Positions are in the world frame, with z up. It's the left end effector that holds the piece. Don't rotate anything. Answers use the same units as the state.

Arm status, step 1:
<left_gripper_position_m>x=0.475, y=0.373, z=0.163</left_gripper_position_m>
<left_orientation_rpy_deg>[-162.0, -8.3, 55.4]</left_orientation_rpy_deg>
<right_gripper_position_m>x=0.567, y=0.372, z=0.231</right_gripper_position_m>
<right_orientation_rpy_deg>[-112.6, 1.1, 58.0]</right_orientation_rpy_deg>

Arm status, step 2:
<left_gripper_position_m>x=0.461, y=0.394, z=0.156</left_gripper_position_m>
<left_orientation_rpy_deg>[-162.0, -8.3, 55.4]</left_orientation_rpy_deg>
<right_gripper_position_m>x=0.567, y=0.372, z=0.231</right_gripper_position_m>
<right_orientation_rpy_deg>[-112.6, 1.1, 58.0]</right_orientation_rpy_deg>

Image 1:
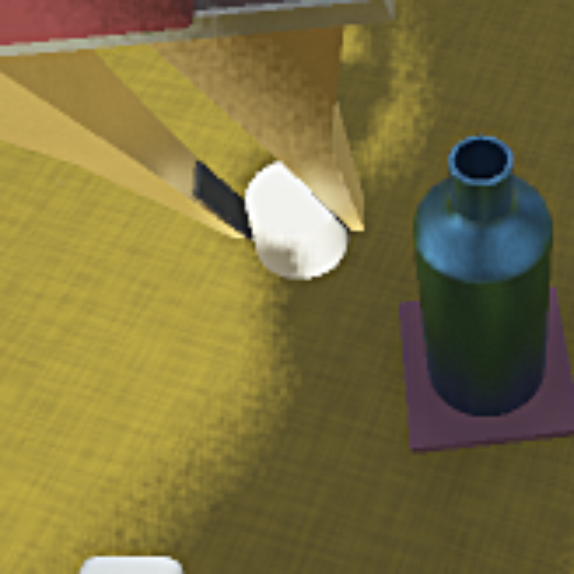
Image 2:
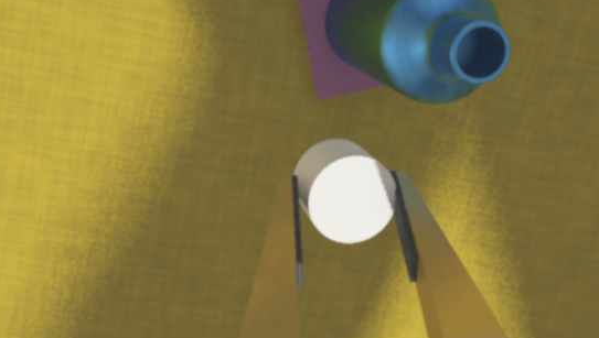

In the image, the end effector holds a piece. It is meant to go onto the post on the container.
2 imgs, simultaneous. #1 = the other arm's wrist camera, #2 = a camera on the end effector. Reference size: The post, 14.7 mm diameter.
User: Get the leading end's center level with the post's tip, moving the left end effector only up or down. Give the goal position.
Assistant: x=0.461, y=0.394, z=0.152
